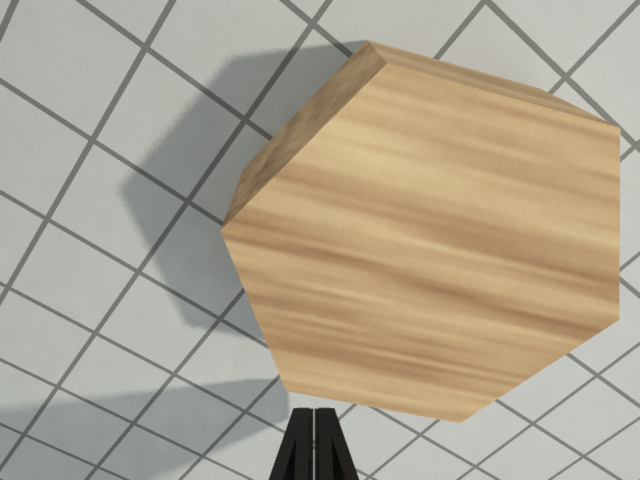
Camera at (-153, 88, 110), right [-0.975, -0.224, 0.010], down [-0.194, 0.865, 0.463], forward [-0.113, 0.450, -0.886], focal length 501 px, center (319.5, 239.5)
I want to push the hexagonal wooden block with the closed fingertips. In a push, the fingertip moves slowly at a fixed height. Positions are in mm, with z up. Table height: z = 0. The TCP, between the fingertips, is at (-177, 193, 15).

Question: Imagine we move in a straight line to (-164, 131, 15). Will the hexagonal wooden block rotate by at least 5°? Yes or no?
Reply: Yes

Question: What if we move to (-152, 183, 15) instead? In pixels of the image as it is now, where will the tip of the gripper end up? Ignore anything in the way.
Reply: (227, 387)

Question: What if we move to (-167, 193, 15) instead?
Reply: (279, 423)
